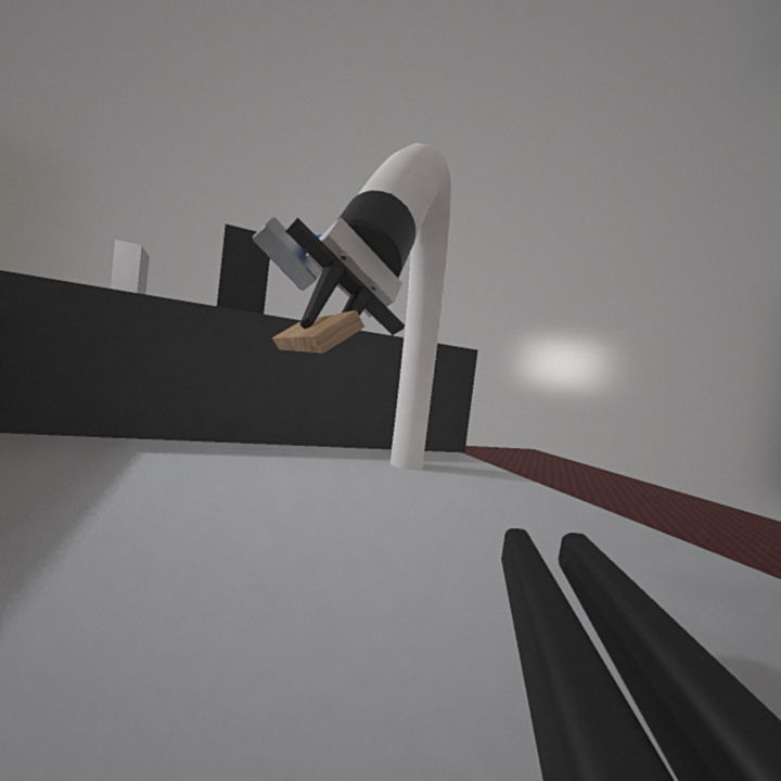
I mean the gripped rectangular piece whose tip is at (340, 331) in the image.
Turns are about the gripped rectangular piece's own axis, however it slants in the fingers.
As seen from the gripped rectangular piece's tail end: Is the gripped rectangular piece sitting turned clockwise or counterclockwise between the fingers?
counterclockwise

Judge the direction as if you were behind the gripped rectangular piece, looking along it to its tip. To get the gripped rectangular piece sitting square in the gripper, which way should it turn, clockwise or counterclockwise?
clockwise

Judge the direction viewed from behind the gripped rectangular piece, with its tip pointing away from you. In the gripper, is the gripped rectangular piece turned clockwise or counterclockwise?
counterclockwise
